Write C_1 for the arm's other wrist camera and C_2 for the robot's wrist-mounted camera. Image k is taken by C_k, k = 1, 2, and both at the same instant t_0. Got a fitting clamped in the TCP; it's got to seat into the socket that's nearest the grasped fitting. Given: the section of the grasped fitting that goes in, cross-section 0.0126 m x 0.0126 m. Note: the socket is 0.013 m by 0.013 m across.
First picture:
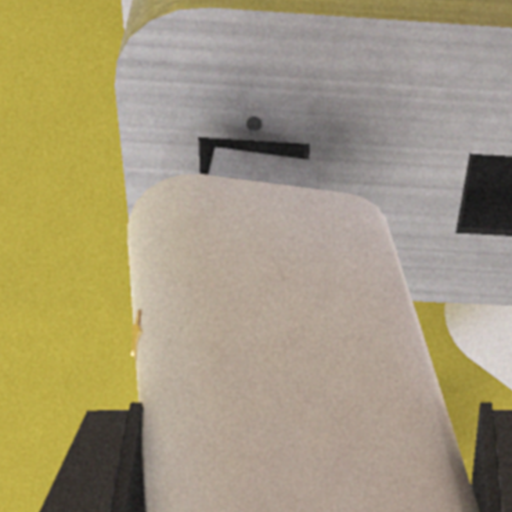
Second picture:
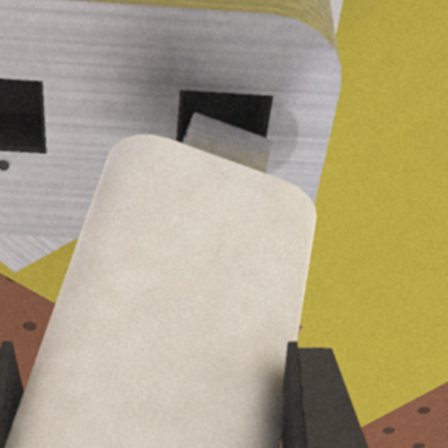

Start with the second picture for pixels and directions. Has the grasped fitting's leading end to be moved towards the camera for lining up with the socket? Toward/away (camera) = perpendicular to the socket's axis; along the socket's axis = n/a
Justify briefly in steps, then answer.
The second picture: tip at (221, 151), socket at (222, 129)
The first picture: tip at (252, 191), socket at (254, 182)
Let g be the gap along the axis, d the offset away from the second picture's camera, and s the offset to the right in the second picture
s ≈ -0.2 mm
In the second picture it looks 3.4 mm out along the axis: 0.63 g + 0.78 d = 3.4
In the first picture it looks 1.2 mm out along the axis: 0.66 g - 0.74 d + 0.14 s = 1.2
Solving: g = 3.5 mm, d = 1.5 mm
Answer: Yes
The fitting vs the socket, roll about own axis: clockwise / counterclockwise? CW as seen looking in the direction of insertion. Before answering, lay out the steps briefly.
Across its tip, its midline runs from (185, 138) to (257, 164)
Matched to the socket, that would run from (184, 144) to (259, 158)
So it's rolled about 13° clockwise
Answer: Clockwise
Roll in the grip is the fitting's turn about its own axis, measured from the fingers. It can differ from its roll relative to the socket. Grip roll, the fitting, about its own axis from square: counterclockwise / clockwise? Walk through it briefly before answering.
Across its tip, its midline runs from (185, 138) to (257, 164)
Square in the fingers, that would run from (183, 146) to (259, 157)
So it's rolled about 17° clockwise
Answer: Clockwise
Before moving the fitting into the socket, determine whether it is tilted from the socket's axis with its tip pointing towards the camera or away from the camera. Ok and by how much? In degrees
Towards, 4°
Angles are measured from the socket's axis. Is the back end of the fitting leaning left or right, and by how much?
Left, 11°
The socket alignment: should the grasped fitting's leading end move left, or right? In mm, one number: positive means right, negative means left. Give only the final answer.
+0.2
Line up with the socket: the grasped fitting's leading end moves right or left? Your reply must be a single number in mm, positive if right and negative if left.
+0.2
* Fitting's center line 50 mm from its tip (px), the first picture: (311, 491)
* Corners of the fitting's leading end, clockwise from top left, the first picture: (216, 147), (308, 160), (286, 232), (198, 222)
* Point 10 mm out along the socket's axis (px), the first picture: (248, 234)
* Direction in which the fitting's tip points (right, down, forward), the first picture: [-0.19, -0.68, 0.70]
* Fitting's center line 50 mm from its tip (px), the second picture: (151, 429)
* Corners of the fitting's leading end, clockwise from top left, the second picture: (196, 112), (270, 139), (244, 188), (175, 163)
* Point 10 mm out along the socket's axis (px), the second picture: (223, 171)
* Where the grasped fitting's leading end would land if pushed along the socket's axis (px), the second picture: (221, 137)
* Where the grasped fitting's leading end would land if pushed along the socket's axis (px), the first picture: (254, 173)
